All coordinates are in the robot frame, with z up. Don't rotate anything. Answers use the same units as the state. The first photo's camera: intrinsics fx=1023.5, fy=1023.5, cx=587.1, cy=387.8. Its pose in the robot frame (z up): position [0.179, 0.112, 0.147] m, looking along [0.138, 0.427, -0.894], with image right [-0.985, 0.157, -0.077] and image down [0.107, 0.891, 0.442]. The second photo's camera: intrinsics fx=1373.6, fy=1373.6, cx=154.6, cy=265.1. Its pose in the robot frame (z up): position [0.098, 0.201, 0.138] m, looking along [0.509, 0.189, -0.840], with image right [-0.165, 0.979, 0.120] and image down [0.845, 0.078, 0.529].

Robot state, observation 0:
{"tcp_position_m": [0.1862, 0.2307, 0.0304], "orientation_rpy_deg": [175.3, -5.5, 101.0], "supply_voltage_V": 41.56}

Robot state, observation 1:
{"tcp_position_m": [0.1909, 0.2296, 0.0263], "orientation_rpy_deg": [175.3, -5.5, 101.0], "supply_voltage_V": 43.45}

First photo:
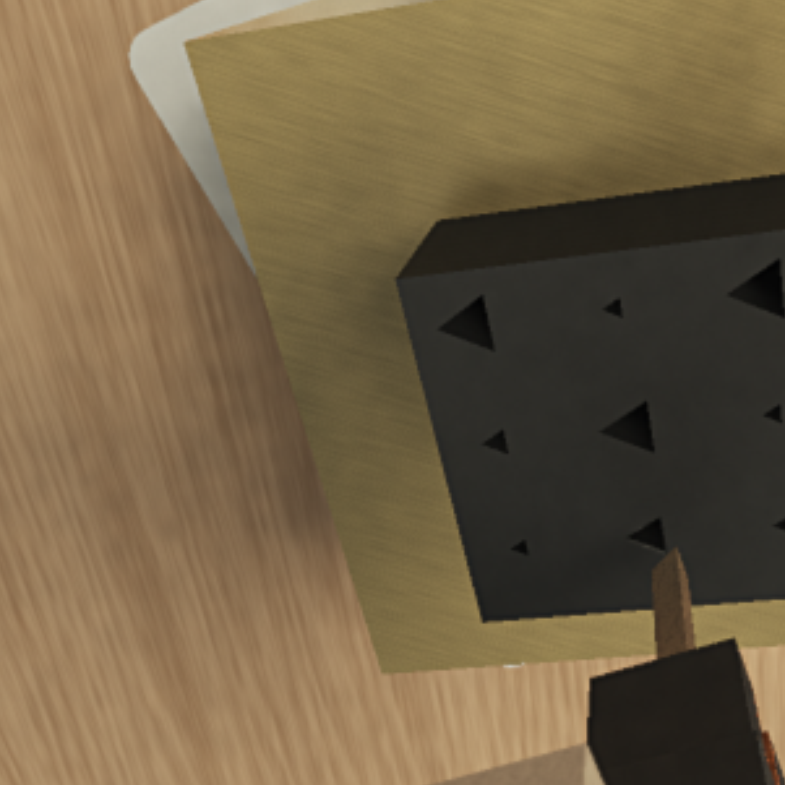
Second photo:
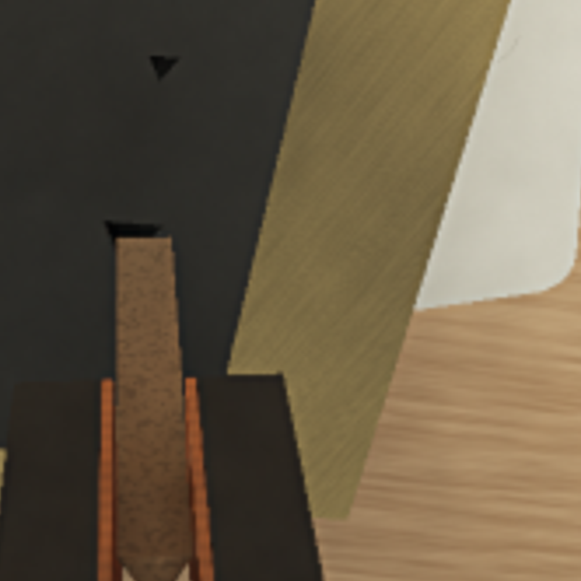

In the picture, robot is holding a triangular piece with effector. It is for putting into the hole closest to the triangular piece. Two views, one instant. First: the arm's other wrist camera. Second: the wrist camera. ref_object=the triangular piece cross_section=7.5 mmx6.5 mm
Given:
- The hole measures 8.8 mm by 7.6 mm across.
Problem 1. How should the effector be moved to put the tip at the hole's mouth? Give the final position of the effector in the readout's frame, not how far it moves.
[0.1954, 0.2294, 0.0161]

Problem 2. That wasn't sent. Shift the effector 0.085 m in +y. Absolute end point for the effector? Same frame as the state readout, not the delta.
[0.1909, 0.3146, 0.0263]
